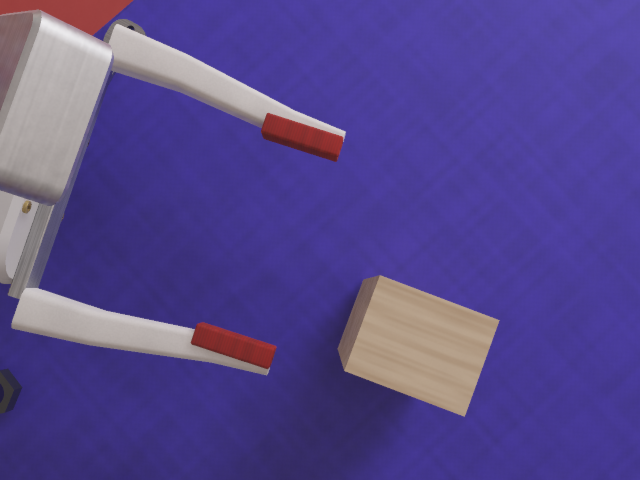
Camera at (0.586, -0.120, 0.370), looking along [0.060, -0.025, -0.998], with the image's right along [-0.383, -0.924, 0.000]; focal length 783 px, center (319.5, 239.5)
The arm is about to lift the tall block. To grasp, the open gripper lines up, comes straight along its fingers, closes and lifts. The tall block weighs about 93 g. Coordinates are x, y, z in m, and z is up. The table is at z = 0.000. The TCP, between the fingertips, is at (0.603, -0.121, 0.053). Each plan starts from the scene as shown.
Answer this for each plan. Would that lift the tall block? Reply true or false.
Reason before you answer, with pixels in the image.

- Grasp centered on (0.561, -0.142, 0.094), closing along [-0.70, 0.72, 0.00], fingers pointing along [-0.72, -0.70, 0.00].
Open fingertips: (358, 438) and (447, 228)
Their height above the table: 0.094 m
Way in: clear.
The fingers overlap it by 0.016 m from their tips.
Width at the pads: 0.034 m
Once gripped, the pads press on it head-on.
Weight: about 93 g
Center of mass: (405, 336)
The pads can hold that.
Answer: true

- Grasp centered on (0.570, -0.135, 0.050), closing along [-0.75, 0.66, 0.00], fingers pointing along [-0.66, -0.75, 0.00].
Open fingertips: (337, 406) and (399, 220)
Their height above the table: 0.050 m
Way in: clear.
The fingers overlap it by 0.005 m from their tips.
Width at the pads: 0.034 m
Once gripped, the pads press on it head-on.
Weight: about 93 g
Center of mass: (405, 336)
The pads can hold that.
Answer: true
